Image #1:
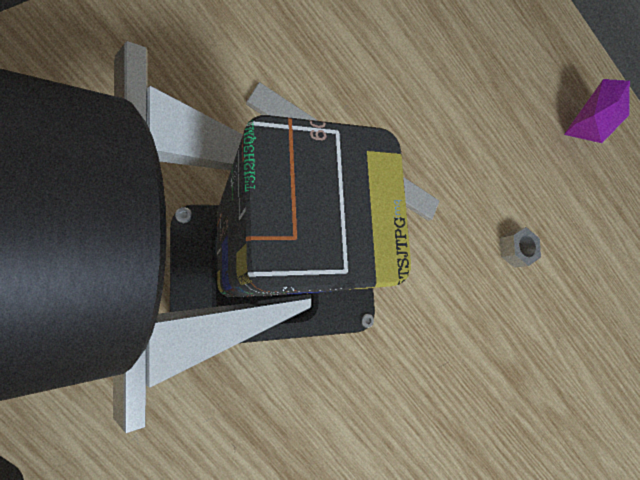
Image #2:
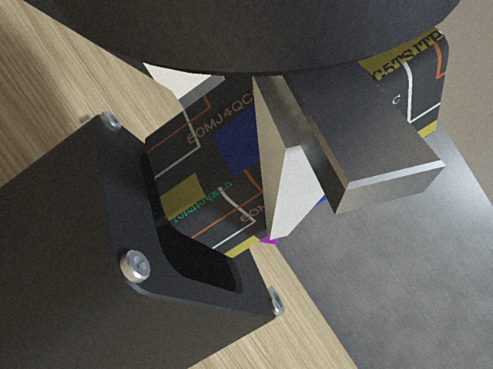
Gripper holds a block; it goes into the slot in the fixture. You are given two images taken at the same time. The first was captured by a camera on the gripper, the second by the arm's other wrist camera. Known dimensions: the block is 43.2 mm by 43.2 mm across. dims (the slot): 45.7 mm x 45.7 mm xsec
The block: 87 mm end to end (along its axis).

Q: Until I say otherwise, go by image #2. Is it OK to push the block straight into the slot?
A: Not yet. Shift the block 8.5 mm toward the bottom of the picture and 5.3 mm nearer to the camera. Then guide it straight in.
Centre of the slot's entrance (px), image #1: (266,270)
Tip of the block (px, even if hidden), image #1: (264,248)
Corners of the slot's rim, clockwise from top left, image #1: (215,221), (311,223), (315,316), (216,324)
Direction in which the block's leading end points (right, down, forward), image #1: [-0.33, 0.16, 0.93]
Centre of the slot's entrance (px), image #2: (195,224)
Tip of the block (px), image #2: (189,200)
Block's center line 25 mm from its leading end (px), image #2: (243,163)
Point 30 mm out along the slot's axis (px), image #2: (263,179)
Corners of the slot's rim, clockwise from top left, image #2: (140,150), (208,201), (244,291), (169,266)
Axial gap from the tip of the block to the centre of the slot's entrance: 1.6 mm
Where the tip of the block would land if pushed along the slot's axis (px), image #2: (186,202)
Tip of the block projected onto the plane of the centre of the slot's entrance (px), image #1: (264,249)

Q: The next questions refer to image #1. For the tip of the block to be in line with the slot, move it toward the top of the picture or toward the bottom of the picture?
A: Down

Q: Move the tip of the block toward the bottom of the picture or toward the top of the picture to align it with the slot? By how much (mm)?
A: 9.9 mm down
